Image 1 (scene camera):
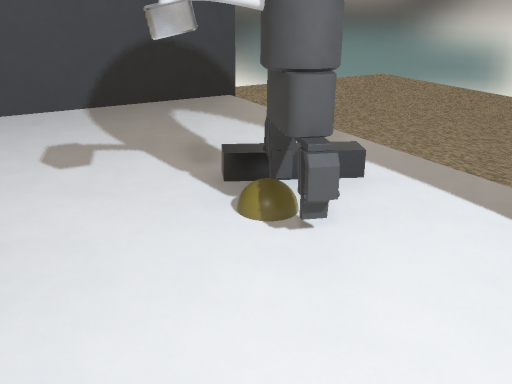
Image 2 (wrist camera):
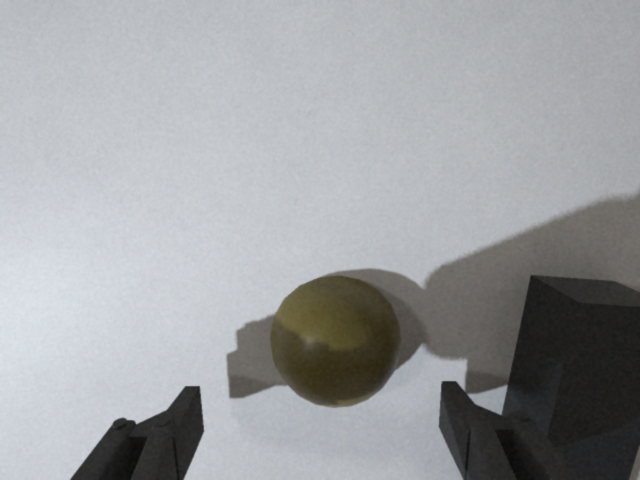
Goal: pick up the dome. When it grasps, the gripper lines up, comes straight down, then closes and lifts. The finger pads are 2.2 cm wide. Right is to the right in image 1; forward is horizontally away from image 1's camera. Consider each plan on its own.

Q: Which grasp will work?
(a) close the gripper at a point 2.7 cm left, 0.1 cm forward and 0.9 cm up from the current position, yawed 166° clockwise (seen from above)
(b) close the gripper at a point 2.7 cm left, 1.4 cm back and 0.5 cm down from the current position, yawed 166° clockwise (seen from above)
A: (b)
